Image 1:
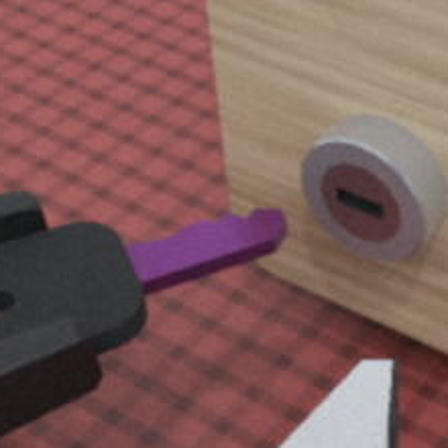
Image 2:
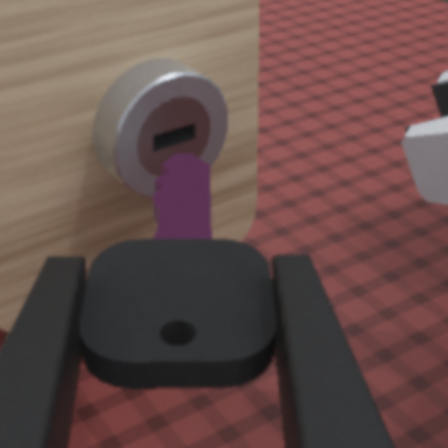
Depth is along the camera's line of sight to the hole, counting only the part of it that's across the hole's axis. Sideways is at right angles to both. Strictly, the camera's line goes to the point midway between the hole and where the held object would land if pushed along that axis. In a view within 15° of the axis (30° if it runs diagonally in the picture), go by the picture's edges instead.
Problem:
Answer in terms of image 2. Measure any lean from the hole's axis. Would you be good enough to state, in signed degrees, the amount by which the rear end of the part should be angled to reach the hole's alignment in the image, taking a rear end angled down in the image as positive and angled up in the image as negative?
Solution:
-25°

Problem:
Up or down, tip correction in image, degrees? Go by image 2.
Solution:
Down 25°

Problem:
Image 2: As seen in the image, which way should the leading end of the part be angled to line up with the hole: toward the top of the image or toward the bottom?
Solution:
bottom

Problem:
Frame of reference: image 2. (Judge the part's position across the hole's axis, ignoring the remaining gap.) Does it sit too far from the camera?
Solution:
No.

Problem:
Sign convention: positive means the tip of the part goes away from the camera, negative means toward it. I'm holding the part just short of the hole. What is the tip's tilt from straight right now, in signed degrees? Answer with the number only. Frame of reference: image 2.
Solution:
23

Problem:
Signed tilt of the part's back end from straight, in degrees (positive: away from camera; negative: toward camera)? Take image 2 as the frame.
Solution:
-23°
